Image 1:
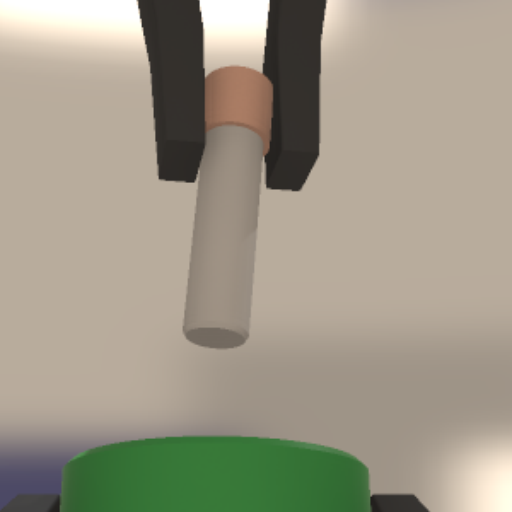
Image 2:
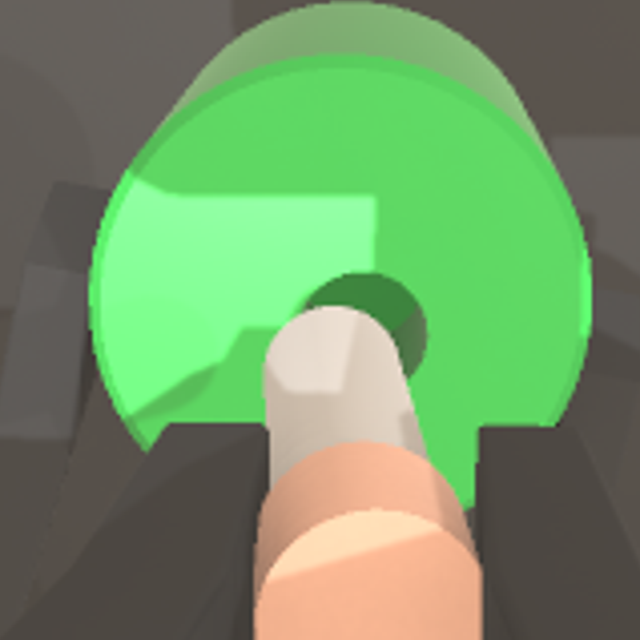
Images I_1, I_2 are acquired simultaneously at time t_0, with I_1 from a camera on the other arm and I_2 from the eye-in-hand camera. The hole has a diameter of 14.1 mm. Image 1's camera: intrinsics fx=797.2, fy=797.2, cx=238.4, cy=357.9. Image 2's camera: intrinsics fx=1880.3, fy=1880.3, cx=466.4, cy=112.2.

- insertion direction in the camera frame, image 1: [0.00, 0.95, -0.32]
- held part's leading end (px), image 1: [215, 338]
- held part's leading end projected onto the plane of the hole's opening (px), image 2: [337, 303]
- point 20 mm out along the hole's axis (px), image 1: [232, 358]
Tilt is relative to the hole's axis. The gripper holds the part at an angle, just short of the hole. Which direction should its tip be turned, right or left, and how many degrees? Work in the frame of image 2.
Right, 4 degrees
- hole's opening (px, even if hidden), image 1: [231, 465]
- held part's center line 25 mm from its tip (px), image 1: [225, 221]
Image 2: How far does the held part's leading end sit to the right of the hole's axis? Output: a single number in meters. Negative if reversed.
-0.0026
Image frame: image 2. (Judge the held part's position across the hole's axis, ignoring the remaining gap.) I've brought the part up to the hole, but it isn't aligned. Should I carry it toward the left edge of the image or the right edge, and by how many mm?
The right edge, 2.6 mm
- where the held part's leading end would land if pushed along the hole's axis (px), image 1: [214, 468]
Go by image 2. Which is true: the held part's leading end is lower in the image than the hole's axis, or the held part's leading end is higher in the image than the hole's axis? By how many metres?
0.0035 m higher
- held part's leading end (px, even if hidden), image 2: [331, 369]
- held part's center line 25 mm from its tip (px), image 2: [346, 458]
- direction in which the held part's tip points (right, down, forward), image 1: [-0.08, 0.94, -0.33]
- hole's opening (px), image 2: [362, 335]
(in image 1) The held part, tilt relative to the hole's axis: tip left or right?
left
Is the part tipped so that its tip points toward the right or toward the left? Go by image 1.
Its tip points toward the left.
